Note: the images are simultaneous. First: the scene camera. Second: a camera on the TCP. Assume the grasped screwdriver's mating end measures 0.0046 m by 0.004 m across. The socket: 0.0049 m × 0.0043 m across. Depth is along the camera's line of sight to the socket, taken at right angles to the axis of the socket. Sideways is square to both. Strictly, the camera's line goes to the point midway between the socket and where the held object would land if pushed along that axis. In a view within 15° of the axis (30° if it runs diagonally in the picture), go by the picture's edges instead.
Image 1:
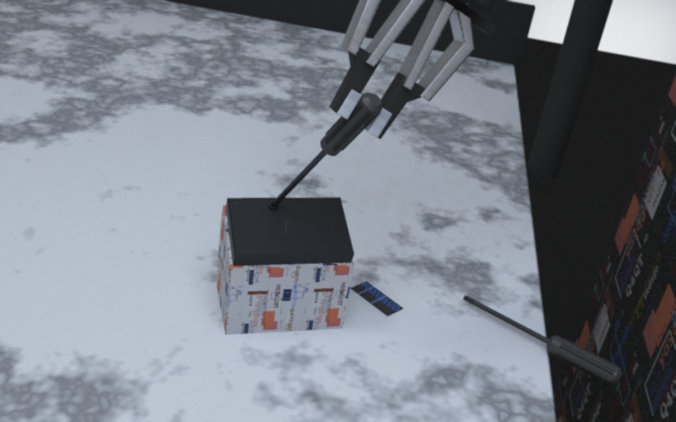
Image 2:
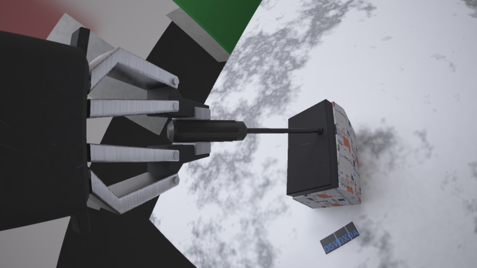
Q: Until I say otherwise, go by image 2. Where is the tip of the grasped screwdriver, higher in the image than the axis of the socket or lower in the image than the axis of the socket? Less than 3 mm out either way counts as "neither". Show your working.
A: Tip at (318, 130), socket at (318, 130)
Gap along the axis ≈ 0.8 mm
Pushed straight in, it lands at (319, 131)
Its miss has a component of 0.2 px toward the bottom of the picture
Scale that way ≈ 1.0 px/mm
Offset = 0.2 / 1.0 = 0.2 mm
Answer: neither
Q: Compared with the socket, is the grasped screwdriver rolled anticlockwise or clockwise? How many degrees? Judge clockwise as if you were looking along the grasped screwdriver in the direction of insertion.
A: Unclear from this view: somewhere between 61° clockwise and 11° clockwise. I'd look again from closer, or from another side.
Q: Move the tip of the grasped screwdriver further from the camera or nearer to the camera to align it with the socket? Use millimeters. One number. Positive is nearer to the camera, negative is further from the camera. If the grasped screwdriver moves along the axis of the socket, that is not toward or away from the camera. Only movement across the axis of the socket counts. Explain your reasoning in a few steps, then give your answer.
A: Image 2: tip at (318, 130), socket at (318, 130)
Image 1: tip at (274, 203), socket at (273, 204)
Let g be the gap along the axis, d the offset away from image 2's camera, and s the offset downward in image 2
s ≈ 0.2 mm
In image 2 it looks 0.0 mm out along the axis: 0.71 g + 0.7 d = 0.0
In image 1 it looks 1.0 mm out along the axis: 0.66 g - 0.68 d - 0.32 s = 1.0
Solving: g = 0.8 mm, d = -0.8 mm
Answer: -0.8
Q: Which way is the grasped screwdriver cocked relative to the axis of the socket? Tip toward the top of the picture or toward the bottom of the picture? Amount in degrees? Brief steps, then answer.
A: Tip at (318, 130)
50 mm back along its center line: (278, 130)
If it were straight, that would be at (282, 111)
The difference has a component of 19.5 px toward the bottom of the picture
At about 1.14 px/mm, that's 19.5 / 1.14 = 17.1 mm
Its rear end leans asin(17.1 / 50) = 20° that way, so its tip points toward the top of the picture
Answer: 20° up
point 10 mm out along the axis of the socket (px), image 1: (275, 196)
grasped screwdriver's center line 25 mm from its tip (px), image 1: (289, 188)
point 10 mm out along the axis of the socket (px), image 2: (312, 127)
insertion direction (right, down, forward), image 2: [0.82, 0.34, 0.46]
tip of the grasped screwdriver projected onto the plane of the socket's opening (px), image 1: (274, 204)
